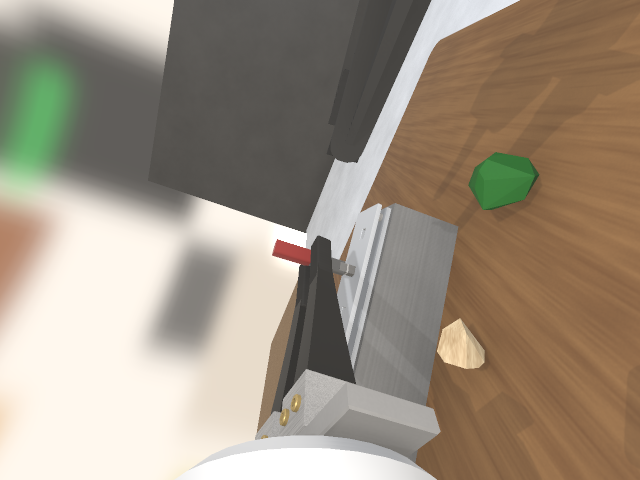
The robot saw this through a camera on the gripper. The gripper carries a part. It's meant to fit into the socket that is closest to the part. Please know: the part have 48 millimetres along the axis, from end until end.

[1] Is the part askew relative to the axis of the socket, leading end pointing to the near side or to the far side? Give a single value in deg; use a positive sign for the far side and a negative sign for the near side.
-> -2

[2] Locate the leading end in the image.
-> (353,271)

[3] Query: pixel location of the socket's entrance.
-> (353,271)

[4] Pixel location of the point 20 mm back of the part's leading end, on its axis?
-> (321,261)

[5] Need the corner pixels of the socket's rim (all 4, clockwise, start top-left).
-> (352,267), (355,266), (353,276), (350,276)

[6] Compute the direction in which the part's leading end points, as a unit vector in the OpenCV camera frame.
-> [0.93, 0.30, 0.21]

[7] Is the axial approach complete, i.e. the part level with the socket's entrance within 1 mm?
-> Yes

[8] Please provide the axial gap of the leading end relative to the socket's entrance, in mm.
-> 0.2 mm

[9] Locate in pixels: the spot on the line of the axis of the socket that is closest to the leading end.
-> (352,271)

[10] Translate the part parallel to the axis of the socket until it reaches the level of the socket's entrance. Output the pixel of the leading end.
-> (353,271)

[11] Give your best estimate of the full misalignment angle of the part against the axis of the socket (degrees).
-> 3 deg

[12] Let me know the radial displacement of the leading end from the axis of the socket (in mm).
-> 1.4 mm
